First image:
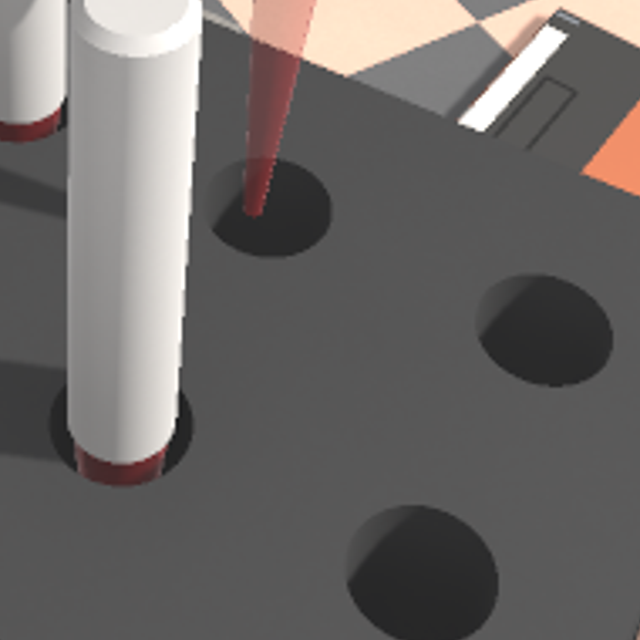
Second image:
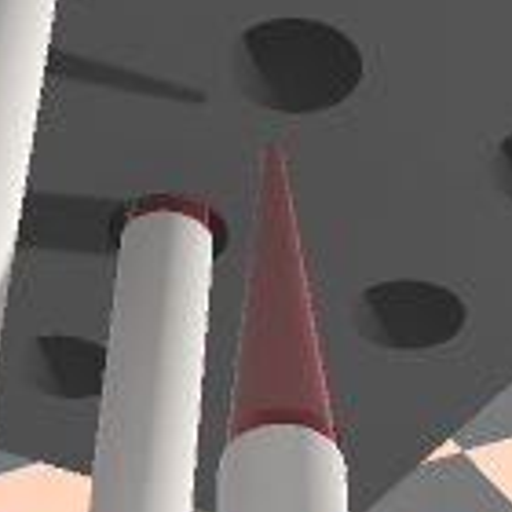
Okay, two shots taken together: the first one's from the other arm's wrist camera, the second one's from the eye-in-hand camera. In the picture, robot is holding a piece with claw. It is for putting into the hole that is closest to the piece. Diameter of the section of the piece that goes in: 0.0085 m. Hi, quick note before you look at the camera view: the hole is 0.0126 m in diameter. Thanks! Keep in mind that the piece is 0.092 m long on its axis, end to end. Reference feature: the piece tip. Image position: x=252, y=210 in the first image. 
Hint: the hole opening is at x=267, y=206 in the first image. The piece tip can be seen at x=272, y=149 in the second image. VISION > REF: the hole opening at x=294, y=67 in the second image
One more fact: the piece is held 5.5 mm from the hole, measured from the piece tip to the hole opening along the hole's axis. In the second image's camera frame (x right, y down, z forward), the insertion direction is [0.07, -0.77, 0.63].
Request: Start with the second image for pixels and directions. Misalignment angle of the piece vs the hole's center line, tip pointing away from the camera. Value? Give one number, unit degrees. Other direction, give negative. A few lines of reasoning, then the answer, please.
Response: Tip at x=272, y=149
30 mm back along its center line: x=278, y=363
If it were straight, that would be at x=256, y=423
The difference has a component of 50.9 px toward the camera
At about 6.89 px/mm, that's 50.9 / 6.89 = 7.4 mm
Its rear end leans asin(7.4 / 30) = 14° that way, so its tip points away from the camera
So: 14
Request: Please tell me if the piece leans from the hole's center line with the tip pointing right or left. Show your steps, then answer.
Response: Tip at x=272, y=149
30 mm back along its center line: x=278, y=363
If it were straight, that would be at x=256, y=423
The difference has a component of 19.1 px right
At about 12.38 px/mm, that's 19.1 / 12.38 = 1.5 mm
Its rear end leans asin(1.5 / 30) = 3° that way, so its tip points left
So: Left
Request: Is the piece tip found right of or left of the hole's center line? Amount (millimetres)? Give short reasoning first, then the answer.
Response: Tip at x=272, y=149, hole at x=294, y=67
Gap along the axis ≈ 5.5 mm
Pushed straight in, it lands at x=274, y=105
Its miss has a component of 17.4 px left
Scale that way ≈ 10.75 px/mm
Offset = 17.4 / 10.75 = 1.6 mm
So: Left, 1.6 mm
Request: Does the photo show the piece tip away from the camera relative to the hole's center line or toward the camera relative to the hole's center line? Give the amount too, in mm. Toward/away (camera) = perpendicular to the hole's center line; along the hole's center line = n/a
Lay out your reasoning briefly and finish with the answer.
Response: The second image: tip at x=272, y=149, hole at x=294, y=67
The first image: tip at x=252, y=210, hole at x=267, y=206
Let g be the gap along the axis, d the offset away from the second image's camera, and s the offset to the right in the second image
s ≈ -1.6 mm
In the second image it looks 7.7 mm out along the axis: 0.72 g + 0.69 d = 7.7
In the first image it looks -0.6 mm out along the axis: 0.65 g - 0.76 d + 0.04 s = -0.6
Solving: g = 5.5 mm, d = 5.4 mm
So: Away, 5.4 mm
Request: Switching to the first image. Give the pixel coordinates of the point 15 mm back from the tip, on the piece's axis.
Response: x=272, y=72
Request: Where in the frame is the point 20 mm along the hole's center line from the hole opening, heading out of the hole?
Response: x=282, y=60
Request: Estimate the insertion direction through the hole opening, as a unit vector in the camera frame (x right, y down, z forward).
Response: [-0.03, 0.77, 0.64]
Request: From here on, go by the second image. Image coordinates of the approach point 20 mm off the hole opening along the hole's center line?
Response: x=285, y=236
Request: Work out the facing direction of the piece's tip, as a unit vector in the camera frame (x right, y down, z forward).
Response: [0.02, -0.60, 0.80]
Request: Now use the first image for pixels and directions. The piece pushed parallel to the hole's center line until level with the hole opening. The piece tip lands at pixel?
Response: x=248, y=249
